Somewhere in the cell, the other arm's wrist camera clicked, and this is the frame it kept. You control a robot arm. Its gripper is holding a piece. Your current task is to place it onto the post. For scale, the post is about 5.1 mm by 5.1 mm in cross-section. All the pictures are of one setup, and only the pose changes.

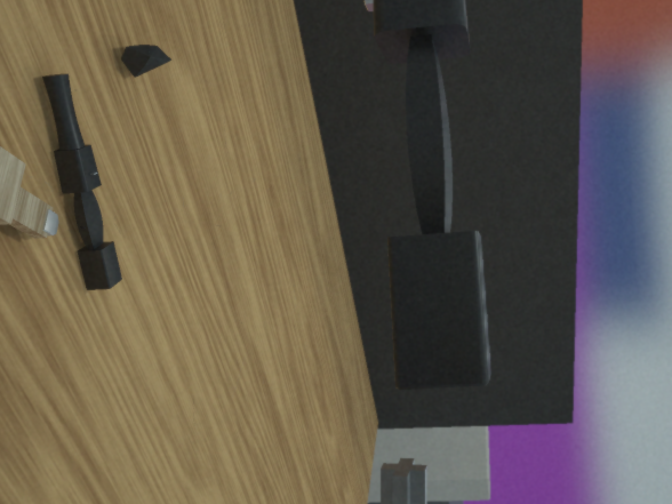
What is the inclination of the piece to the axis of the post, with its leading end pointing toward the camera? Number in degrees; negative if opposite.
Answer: 8.7

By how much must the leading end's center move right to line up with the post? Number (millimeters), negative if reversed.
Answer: -5
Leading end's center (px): (445,381)
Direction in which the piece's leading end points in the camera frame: [0.06, 0.99, -0.13]

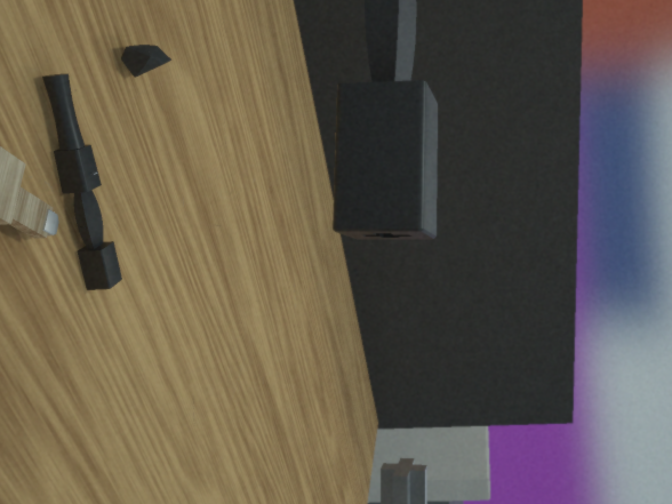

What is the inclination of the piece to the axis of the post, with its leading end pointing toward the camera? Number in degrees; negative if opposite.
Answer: 8.9

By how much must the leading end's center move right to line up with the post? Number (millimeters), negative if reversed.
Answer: 2
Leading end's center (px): (386,235)
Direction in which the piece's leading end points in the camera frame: [-0.01, 0.99, -0.14]

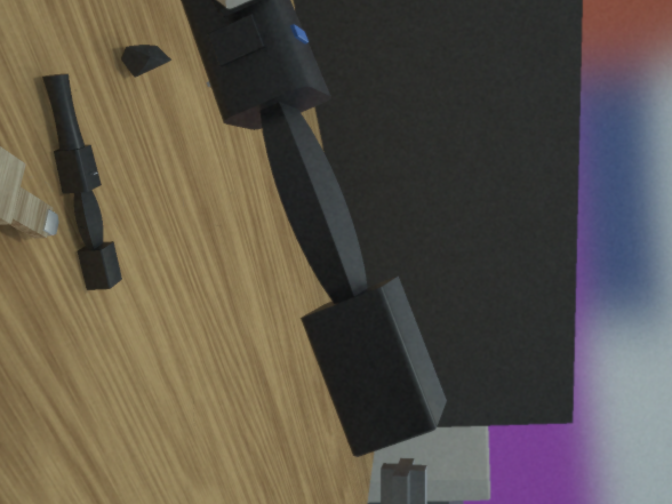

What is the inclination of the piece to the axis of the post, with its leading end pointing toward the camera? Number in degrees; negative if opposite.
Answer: 3.9

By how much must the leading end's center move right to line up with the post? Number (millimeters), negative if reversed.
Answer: 0
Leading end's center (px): (402,429)
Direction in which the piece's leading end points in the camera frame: [0.36, 0.93, -0.03]

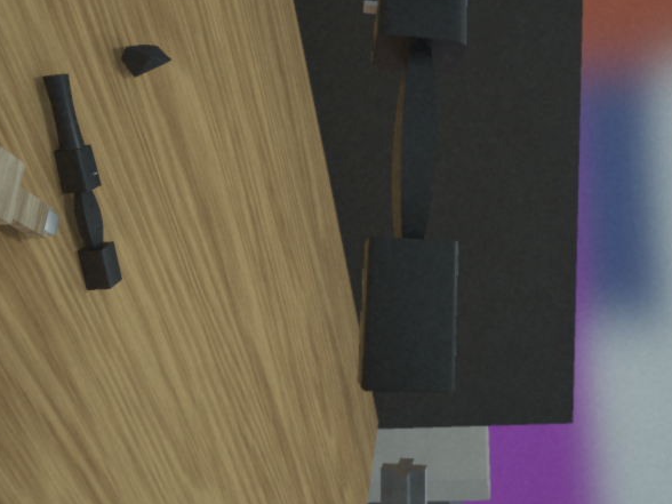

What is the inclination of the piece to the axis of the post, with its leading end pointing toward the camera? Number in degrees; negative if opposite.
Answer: 11.0

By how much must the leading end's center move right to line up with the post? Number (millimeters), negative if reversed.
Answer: 0
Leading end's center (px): (403,388)
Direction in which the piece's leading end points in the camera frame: [-0.03, 0.98, -0.17]

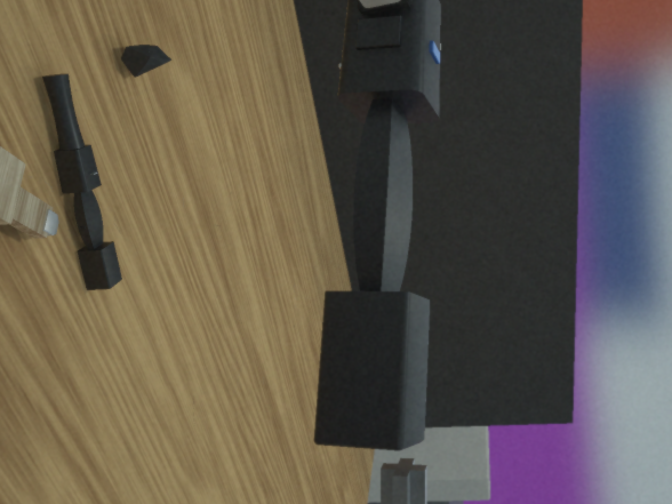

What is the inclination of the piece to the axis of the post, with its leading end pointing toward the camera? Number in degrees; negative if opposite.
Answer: 13.9

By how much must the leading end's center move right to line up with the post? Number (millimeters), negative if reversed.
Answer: 4
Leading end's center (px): (371,443)
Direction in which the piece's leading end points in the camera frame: [-0.04, 0.97, -0.23]

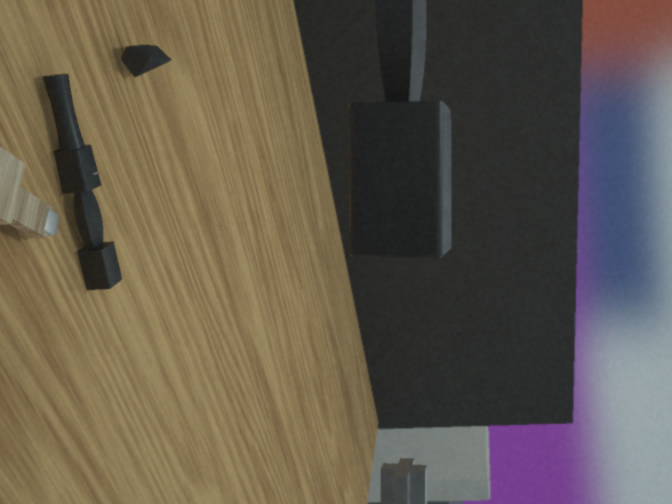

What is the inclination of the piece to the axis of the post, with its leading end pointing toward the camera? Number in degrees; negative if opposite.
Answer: 0.0

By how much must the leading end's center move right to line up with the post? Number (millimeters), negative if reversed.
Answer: 0
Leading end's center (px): (403,253)
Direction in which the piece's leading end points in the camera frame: [0.00, 1.00, 0.02]

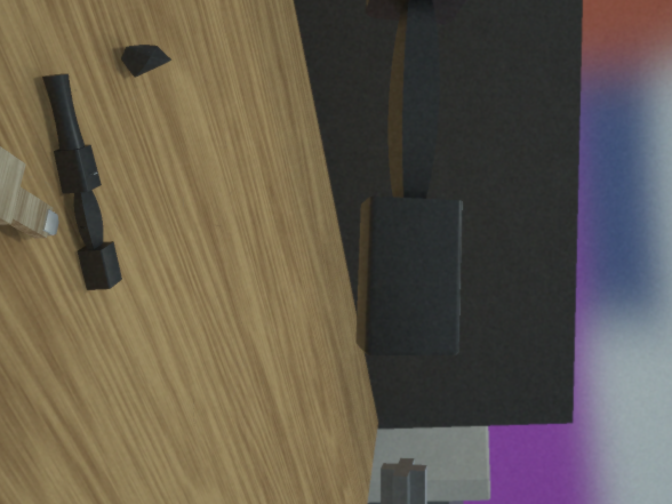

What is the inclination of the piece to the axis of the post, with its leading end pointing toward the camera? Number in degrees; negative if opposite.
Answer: 6.8

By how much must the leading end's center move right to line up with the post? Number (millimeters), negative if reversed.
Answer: 0
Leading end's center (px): (405,350)
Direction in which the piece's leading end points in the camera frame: [-0.03, 0.99, -0.10]

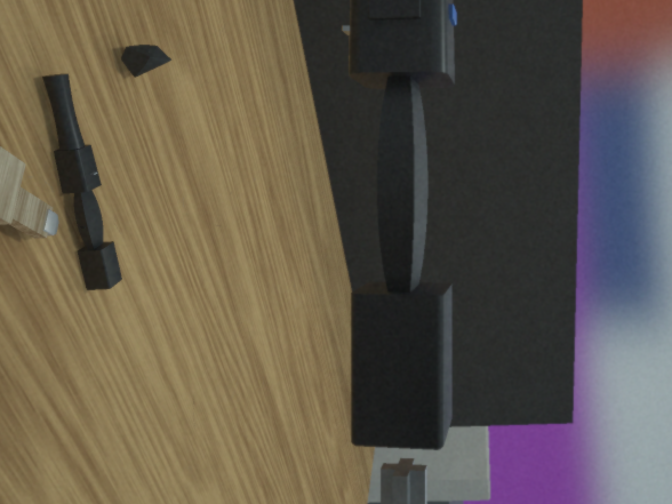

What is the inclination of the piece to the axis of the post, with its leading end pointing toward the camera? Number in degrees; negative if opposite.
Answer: 0.0

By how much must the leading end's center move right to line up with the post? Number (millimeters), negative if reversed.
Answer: 0
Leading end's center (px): (403,432)
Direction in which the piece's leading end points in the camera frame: [0.00, 1.00, 0.02]
